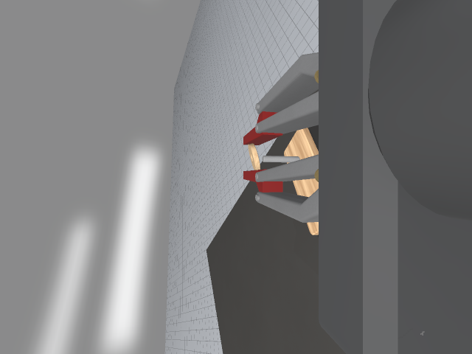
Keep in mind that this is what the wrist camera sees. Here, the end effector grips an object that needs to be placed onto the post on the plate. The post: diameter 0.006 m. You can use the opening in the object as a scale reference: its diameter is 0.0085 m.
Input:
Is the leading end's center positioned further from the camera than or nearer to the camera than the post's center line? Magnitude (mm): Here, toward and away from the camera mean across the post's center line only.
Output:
Hard to tell from this view: somewhere between 10.0 mm nearer and 2.0 mm further. A closer look or another angle would help.

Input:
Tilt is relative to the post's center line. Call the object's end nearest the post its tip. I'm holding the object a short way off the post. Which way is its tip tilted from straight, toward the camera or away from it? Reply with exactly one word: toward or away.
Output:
toward

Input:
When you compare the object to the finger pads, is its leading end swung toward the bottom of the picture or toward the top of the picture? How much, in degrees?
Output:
Unclear from this view: somewhere between 50° up and 1° up. A closer look or another angle would help.

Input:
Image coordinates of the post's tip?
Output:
(262, 158)

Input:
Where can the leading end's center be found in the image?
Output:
(256, 156)

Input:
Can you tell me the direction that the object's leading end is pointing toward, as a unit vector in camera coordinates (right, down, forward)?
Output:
[0.97, -0.26, 0.01]

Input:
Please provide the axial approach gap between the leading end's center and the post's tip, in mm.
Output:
7.9 mm

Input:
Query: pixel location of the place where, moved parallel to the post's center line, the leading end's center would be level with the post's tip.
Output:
(264, 157)
